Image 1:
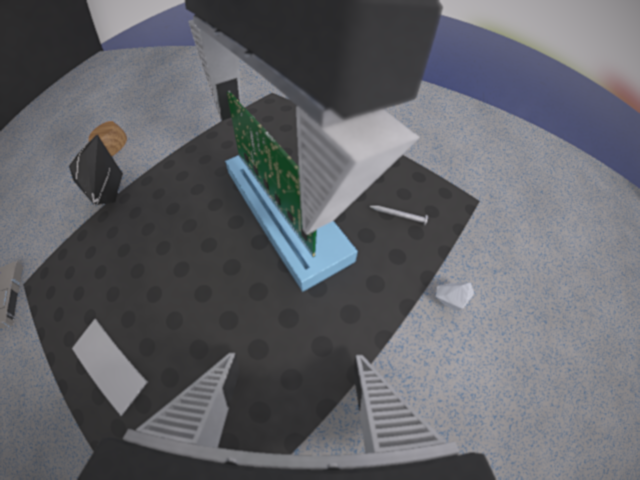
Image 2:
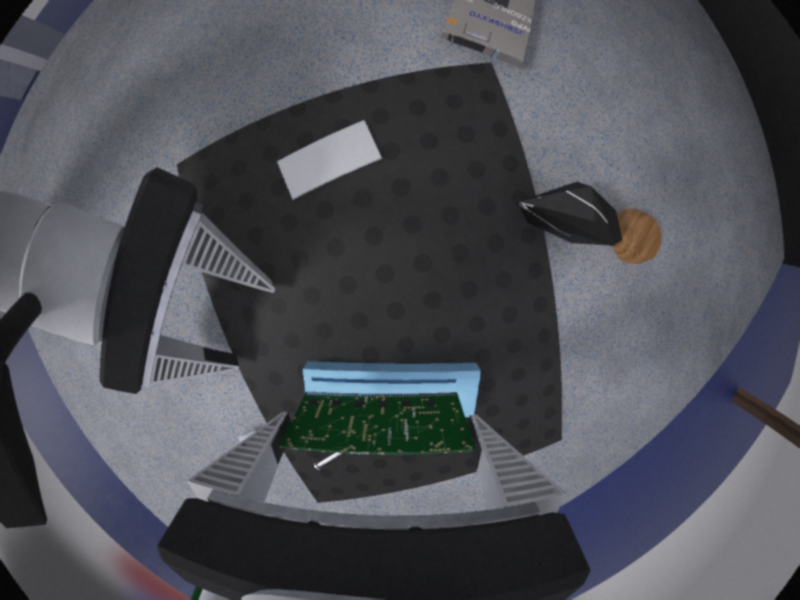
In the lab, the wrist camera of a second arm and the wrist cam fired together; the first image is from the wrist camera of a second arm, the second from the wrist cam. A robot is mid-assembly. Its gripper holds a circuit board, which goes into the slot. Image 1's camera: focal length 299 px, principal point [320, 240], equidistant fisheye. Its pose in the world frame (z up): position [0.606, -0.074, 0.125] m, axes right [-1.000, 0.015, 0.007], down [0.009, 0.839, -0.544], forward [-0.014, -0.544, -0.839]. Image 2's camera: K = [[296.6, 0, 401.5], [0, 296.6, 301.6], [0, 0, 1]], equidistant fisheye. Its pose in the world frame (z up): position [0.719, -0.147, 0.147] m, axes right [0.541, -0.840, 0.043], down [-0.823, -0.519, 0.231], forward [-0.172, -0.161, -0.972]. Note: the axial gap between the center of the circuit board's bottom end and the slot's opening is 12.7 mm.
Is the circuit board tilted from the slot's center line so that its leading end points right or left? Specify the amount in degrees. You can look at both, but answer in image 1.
Left, 2°
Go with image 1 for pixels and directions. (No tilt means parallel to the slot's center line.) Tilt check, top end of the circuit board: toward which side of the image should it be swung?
Left
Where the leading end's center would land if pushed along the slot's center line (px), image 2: [381, 384]
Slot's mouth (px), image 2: [383, 381]
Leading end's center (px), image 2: [380, 394]
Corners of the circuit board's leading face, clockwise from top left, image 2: [310, 391], [453, 391], [453, 394], [310, 393]
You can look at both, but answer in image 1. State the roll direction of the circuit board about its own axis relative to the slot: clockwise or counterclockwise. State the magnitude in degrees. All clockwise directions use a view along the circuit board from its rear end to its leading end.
Counterclockwise, 2°
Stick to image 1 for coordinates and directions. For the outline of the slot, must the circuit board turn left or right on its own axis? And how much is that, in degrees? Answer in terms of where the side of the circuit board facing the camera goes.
Left, 2°
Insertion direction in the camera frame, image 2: [-0.04, -0.23, 0.97]
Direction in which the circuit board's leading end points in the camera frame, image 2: [-0.01, -0.25, 0.97]
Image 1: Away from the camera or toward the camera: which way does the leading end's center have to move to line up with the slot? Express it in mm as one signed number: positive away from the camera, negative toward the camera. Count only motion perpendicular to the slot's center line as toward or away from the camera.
0.9
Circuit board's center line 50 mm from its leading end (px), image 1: [263, 135]
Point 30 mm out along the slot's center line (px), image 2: [383, 406]
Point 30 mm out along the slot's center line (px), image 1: [263, 179]
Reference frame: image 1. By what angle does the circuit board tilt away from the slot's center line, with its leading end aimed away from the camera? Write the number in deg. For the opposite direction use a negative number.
1
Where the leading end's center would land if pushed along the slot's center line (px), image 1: [273, 212]
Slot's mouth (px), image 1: [269, 211]
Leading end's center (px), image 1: [271, 199]
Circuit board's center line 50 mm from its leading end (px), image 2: [375, 448]
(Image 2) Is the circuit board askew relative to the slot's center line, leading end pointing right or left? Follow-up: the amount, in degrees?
Right, 2°
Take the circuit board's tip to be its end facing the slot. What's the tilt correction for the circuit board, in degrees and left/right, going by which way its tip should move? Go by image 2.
2° left
